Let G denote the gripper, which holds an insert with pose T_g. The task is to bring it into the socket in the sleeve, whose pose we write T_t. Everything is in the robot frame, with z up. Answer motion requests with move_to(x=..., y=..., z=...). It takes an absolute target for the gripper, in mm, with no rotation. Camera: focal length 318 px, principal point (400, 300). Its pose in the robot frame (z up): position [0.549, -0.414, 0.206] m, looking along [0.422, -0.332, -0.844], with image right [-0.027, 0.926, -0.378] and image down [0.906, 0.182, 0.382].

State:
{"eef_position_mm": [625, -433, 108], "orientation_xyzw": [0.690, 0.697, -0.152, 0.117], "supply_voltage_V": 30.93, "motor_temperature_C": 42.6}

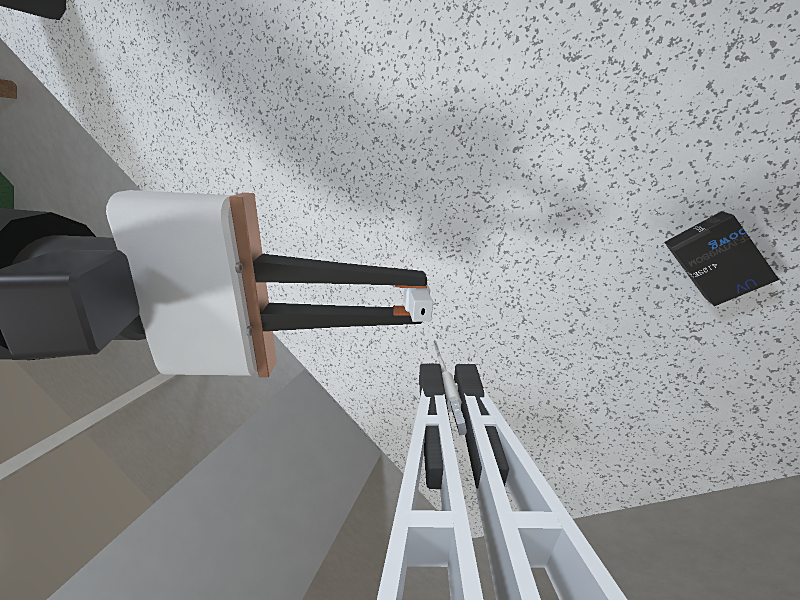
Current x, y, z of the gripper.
[625, -433, 108]
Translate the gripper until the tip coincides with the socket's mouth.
move_to(x=619, y=-444, z=92)
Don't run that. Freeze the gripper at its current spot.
move_to(x=625, y=-433, z=108)
